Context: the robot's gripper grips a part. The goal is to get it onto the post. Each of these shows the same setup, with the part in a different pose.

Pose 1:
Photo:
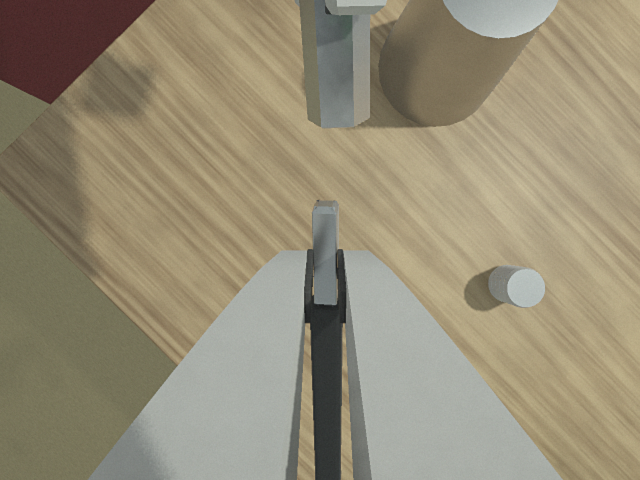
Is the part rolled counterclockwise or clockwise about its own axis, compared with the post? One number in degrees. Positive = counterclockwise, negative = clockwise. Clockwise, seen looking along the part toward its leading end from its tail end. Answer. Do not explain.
3
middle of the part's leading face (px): [338, 119]
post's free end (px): [325, 203]
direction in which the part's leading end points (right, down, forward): [0.05, 0.85, 0.53]

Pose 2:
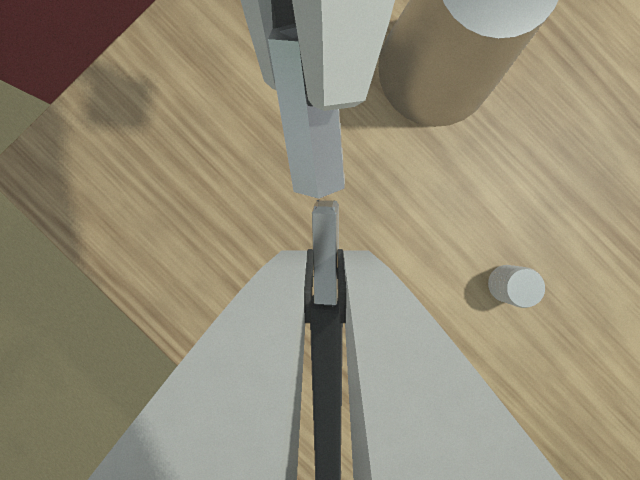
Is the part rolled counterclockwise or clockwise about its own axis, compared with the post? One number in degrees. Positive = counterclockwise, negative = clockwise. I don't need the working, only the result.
35
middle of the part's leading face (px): [319, 183]
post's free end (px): [325, 203]
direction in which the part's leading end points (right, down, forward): [0.10, 0.77, 0.63]

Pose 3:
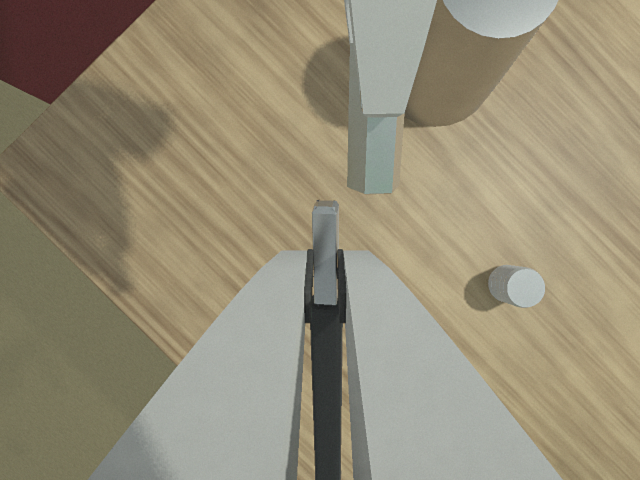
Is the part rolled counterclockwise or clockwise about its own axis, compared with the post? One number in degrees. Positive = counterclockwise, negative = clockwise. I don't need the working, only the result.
13
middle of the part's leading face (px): [373, 187]
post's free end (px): [325, 203]
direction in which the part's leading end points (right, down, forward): [0.00, 0.91, 0.41]

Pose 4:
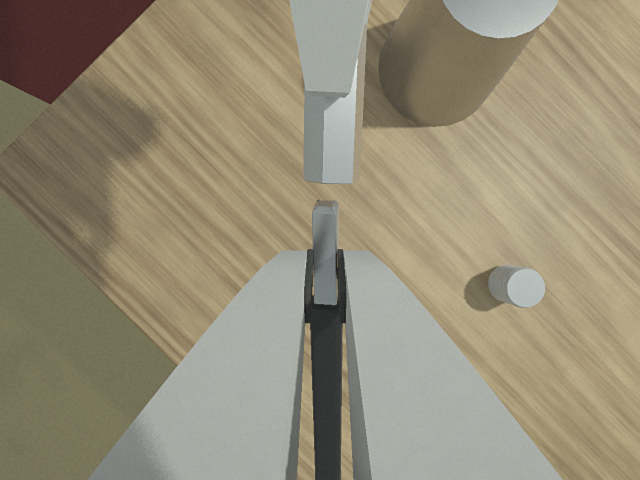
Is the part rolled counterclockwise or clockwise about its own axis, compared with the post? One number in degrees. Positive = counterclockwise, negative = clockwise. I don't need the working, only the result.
18
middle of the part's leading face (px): [331, 180]
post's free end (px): [325, 203]
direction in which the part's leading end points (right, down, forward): [-0.03, 0.97, 0.25]

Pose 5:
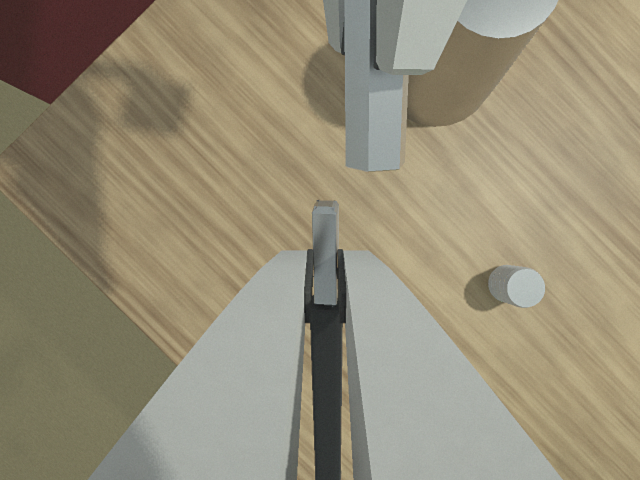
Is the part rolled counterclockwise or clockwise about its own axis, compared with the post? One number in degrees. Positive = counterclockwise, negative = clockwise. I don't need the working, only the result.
18
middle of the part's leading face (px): [375, 165]
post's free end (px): [325, 203]
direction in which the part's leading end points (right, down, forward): [0.03, 0.93, 0.38]

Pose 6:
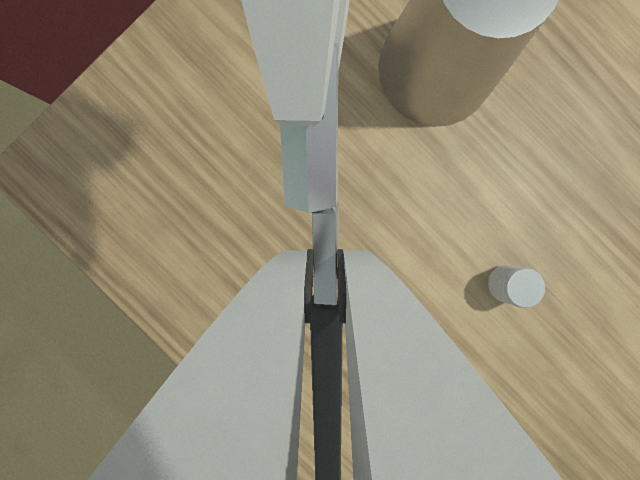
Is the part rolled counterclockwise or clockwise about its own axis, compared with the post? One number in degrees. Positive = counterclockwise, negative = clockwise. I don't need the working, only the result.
-28
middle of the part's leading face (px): [311, 200]
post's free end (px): [325, 203]
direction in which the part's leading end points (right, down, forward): [0.01, 0.87, 0.49]
